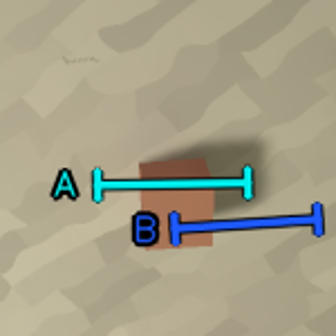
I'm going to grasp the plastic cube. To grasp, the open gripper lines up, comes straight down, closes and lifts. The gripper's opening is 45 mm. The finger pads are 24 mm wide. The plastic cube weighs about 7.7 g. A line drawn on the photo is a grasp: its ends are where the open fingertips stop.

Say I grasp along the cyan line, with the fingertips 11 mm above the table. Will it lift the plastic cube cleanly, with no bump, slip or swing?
Yes
